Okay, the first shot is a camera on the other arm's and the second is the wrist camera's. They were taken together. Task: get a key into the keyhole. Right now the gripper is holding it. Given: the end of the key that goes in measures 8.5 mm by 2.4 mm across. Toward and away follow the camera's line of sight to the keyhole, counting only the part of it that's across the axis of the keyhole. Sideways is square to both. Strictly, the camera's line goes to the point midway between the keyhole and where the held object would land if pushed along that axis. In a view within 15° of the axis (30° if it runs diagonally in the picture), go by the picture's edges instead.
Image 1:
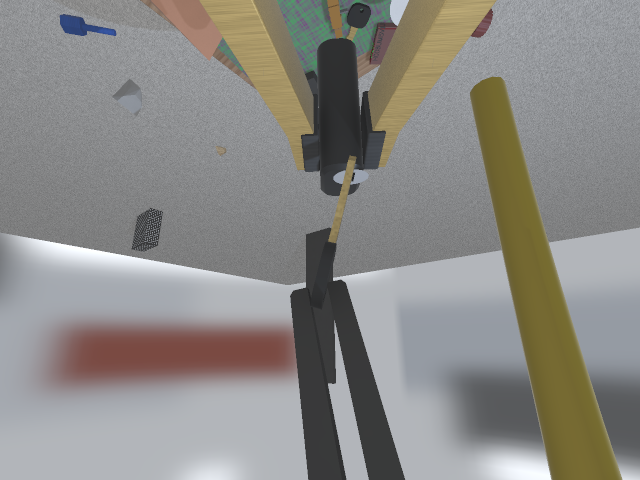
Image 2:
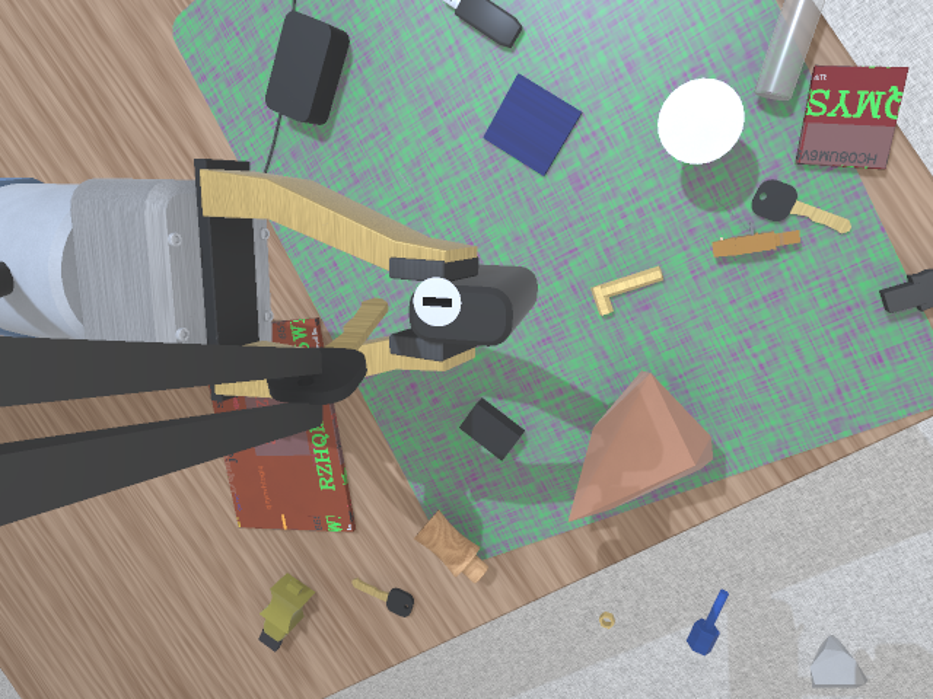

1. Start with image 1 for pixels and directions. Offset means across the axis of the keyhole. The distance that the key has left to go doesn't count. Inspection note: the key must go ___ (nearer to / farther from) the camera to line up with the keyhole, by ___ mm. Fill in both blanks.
Farther from, 18.0 mm
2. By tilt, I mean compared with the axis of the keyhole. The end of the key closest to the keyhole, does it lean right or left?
It leans right.
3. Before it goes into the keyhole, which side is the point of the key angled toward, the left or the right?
It's angled toward the right.
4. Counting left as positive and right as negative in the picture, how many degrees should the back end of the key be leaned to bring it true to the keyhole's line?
-15°
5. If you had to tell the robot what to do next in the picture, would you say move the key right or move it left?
I'd say move it left.
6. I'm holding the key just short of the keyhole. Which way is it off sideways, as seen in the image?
Right.
